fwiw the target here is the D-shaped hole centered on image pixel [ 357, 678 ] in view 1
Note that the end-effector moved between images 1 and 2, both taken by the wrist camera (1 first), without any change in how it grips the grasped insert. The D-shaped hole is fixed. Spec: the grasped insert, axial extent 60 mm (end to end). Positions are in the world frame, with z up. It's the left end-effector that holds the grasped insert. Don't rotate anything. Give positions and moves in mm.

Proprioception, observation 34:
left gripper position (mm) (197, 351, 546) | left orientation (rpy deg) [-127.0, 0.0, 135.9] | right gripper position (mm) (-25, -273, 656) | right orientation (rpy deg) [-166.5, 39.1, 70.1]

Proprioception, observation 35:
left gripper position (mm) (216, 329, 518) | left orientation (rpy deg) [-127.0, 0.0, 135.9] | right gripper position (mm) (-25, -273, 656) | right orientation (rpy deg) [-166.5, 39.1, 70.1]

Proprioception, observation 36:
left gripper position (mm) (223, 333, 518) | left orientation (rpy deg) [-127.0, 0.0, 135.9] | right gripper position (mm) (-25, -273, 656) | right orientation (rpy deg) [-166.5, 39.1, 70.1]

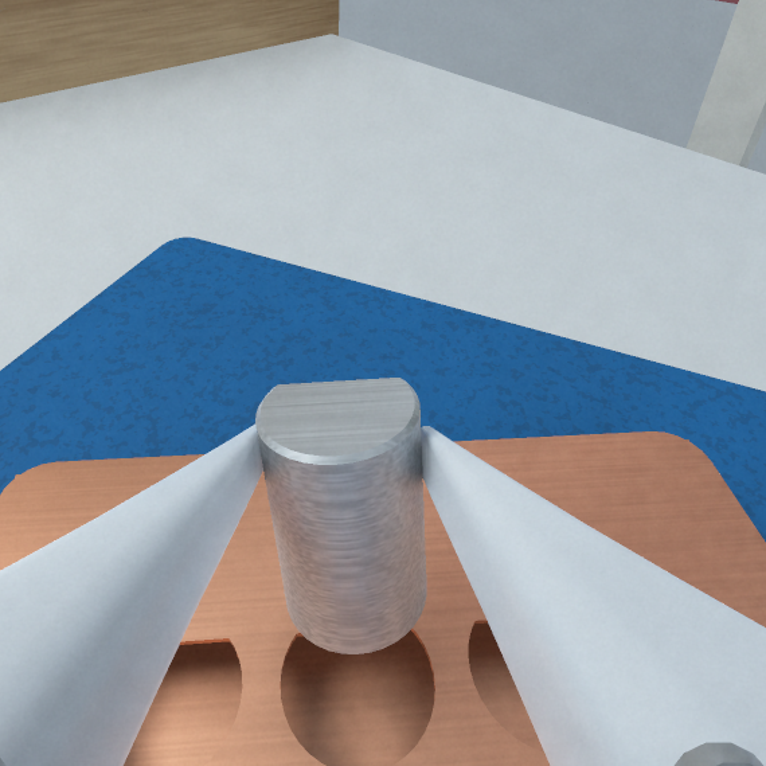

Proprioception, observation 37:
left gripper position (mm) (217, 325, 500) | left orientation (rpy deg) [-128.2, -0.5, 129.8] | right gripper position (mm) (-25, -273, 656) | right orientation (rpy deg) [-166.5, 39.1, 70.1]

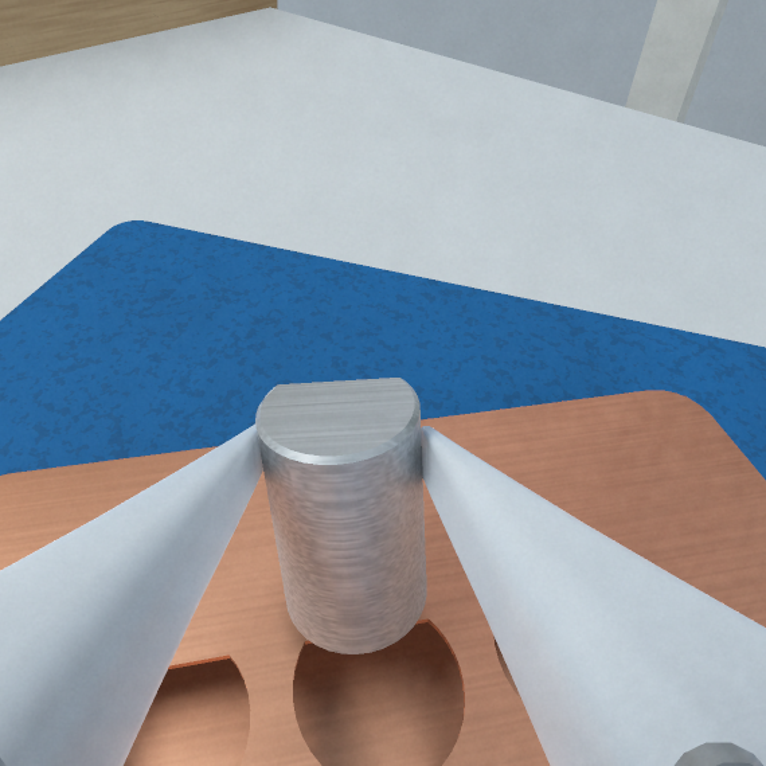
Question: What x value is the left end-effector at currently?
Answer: 217
